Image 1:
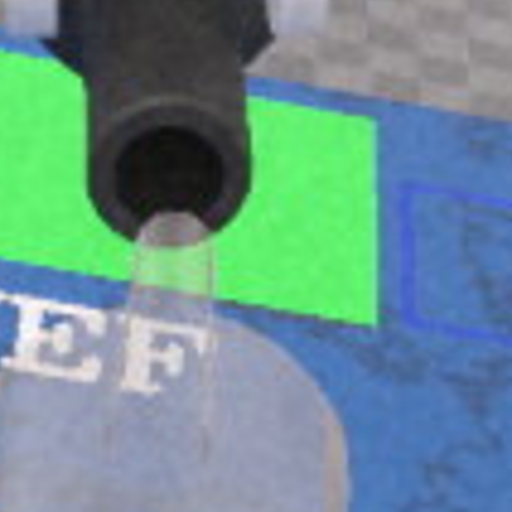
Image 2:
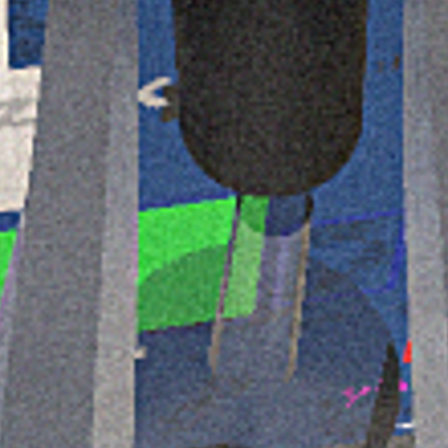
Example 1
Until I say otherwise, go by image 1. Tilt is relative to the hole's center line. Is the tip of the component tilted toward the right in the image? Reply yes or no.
yes
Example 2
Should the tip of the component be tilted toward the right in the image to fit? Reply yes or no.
no
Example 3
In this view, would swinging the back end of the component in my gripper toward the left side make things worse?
Yes
